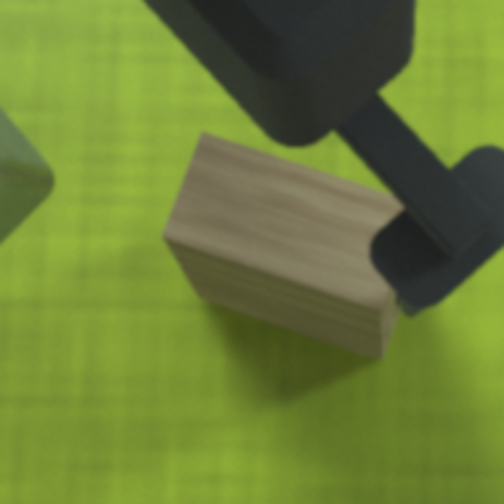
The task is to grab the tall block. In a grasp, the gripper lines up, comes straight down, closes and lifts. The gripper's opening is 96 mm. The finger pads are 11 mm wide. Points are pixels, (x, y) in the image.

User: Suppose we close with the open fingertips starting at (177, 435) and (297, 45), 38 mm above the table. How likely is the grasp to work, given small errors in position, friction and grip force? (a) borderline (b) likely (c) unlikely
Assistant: b
